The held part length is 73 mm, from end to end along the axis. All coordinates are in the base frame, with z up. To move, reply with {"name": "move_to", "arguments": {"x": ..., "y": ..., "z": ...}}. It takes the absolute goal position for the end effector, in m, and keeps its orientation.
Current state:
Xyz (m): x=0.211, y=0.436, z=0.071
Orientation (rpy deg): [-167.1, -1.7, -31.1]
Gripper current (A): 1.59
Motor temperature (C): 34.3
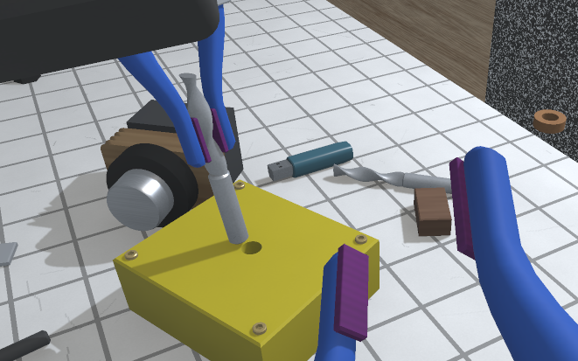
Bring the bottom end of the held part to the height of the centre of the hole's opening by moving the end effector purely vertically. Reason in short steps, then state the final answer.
Now at x=0.211, y=0.436, z=0.071
Move by x=0.000, y=0.000, z=-0.002
x: 0.211 + 0.000 = 0.211
y: 0.436 + 0.000 = 0.436
z: 0.071 - 0.002 = 0.069
=> {"name": "move_to", "arguments": {"x": 0.211, "y": 0.436, "z": 0.069}}
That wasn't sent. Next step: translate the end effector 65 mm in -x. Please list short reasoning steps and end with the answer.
Now at x=0.211, y=0.436, z=0.071
Move by x=-0.065, y=0.000, z=0.000
x: 0.211 - 0.065 = 0.146
y: 0.436 + 0.000 = 0.436
z: 0.071 + 0.000 = 0.071
=> {"name": "move_to", "arguments": {"x": 0.146, "y": 0.436, "z": 0.071}}
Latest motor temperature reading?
34.3 C
